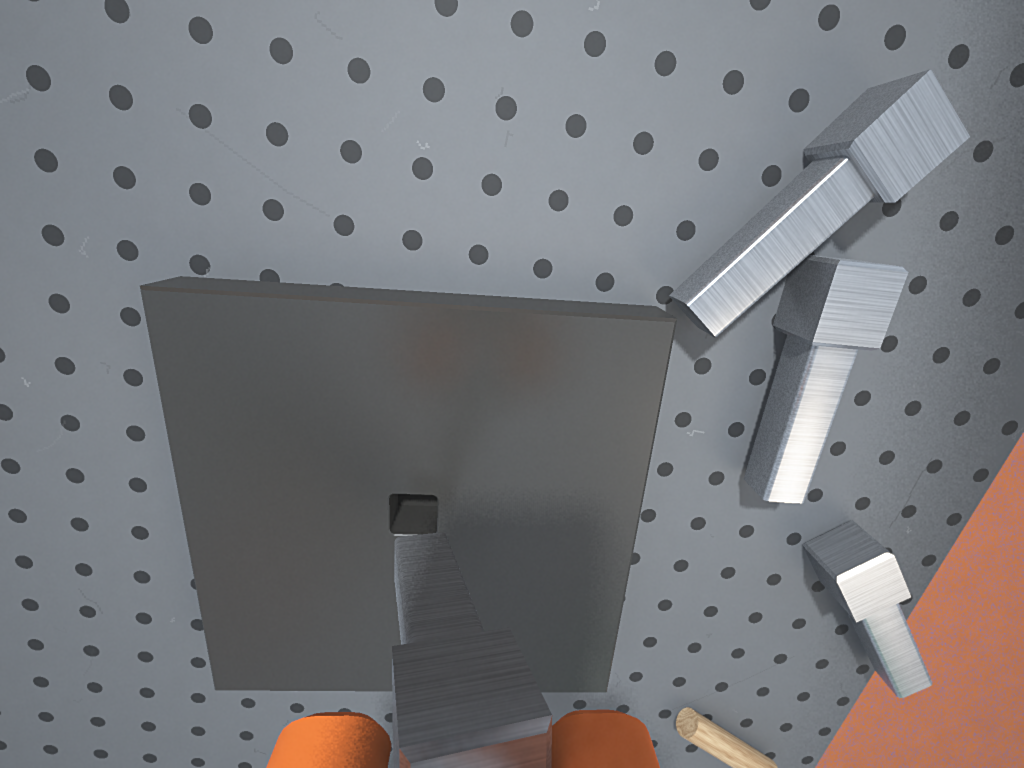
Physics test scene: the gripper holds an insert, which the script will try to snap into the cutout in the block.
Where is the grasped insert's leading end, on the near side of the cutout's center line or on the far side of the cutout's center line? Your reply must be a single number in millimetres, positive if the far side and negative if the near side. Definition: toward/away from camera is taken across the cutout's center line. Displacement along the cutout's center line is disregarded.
+1.0

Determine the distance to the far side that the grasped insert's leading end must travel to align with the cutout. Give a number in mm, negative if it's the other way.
-1.0

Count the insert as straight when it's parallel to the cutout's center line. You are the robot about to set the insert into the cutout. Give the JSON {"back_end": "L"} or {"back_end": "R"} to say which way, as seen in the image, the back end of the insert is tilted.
{"back_end": "R"}

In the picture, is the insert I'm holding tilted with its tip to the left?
Yes

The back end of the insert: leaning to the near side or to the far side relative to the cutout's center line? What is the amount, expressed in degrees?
near side, 18 degrees

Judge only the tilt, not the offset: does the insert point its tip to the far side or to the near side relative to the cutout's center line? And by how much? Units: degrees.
far side, 18 degrees

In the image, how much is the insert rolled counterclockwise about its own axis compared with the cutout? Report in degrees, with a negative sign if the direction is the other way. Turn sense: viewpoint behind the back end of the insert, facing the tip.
+1
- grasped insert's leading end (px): (421, 559)
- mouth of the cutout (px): (413, 515)
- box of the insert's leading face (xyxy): [394, 531, 447, 588]
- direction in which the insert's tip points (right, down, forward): [-0.28, -0.08, 0.96]
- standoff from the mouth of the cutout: 14.0 mm
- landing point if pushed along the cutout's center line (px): (428, 521)
